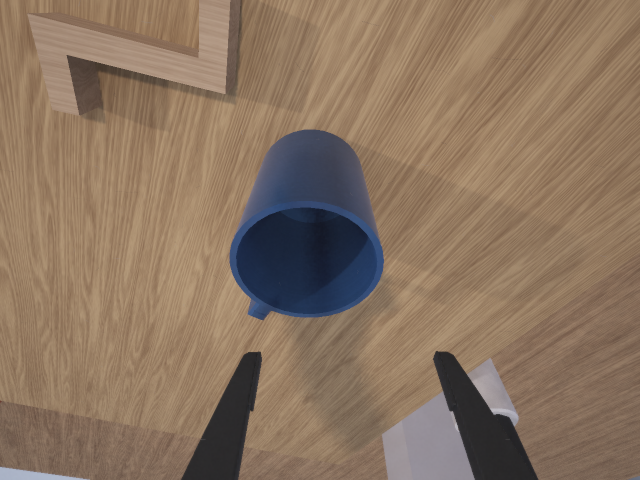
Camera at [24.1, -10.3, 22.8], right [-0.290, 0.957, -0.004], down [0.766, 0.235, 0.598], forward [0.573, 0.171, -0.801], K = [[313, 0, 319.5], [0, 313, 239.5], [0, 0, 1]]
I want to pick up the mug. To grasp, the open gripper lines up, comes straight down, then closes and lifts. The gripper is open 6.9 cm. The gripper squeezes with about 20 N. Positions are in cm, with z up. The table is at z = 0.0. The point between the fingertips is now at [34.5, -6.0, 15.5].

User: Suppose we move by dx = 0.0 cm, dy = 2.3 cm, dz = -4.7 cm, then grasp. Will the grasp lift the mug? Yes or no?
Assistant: No

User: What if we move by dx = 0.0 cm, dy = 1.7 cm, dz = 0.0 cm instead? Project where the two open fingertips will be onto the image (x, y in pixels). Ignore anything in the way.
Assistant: [303, 362] and [472, 362]

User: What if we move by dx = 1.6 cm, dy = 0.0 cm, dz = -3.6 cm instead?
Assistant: [266, 310] and [398, 310]
